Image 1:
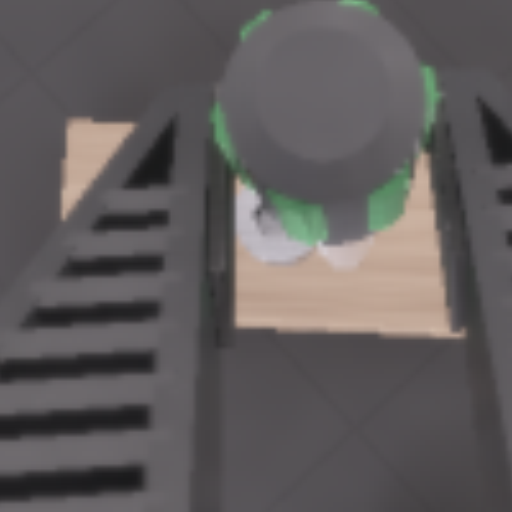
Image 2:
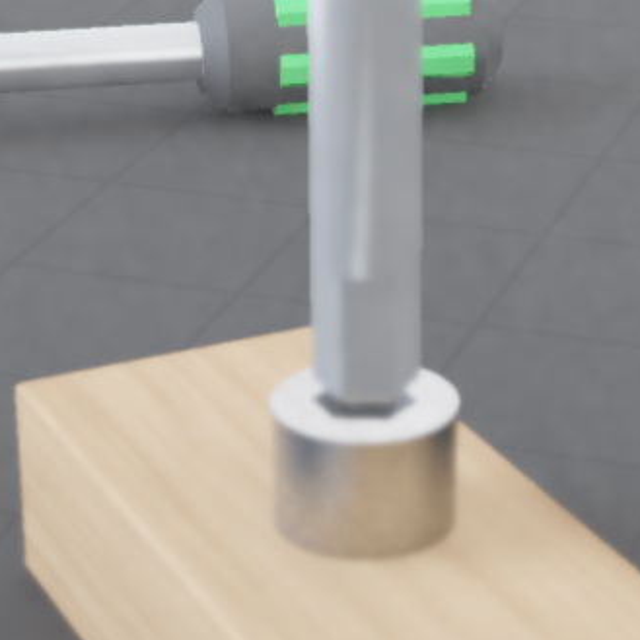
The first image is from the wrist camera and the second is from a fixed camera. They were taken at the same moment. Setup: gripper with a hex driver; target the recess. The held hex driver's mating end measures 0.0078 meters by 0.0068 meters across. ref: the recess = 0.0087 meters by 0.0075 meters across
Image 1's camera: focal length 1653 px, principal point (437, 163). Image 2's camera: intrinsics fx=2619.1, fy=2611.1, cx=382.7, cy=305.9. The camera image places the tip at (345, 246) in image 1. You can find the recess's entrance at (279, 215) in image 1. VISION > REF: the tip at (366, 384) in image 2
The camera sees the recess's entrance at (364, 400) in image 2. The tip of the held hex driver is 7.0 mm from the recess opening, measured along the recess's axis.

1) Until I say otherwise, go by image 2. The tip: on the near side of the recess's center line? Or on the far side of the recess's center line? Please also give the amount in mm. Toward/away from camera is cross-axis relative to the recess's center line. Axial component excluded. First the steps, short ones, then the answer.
Tip at (366, 384), recess at (364, 400)
Gap along the axis ≈ 7.0 mm
Pushed straight in, it lands at (366, 469)
Its miss has a component of 69.6 px to the near side
Scale that way ≈ 5.75 px/mm
Offset = 69.6 / 5.75 = 12.1 mm
=> 12.1 mm to the near side

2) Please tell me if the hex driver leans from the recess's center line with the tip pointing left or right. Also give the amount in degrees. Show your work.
Tip at (366, 384)
20 mm back along its center line: (365, 127)
If it were straight, that would be at (365, 127)
The difference has a component of 0.0 px right
At about 14.25 px/mm, that's 0.0 / 14.25 = 0.0 mm
Its tail end leans asin(0.0 / 20) = 0° that way
=> 0 degrees

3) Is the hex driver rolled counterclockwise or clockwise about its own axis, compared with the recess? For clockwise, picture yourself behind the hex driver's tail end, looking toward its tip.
Counterclockwise

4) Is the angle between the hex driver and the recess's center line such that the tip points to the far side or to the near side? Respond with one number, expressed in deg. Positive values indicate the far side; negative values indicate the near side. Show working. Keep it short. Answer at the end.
If it were straight, the hex driver would be seen about 65° from end-on
It's seen about 65° from end-on
Its tail end leans 65 - 65 = 0°
=> 0
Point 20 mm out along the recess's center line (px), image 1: (271, 199)
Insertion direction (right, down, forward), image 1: [-0.04, 0.15, 0.99]
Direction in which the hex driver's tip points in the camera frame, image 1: [-0.04, 0.15, 0.99]
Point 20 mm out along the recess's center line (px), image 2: (363, 161)
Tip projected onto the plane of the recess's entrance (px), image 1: (345, 250)
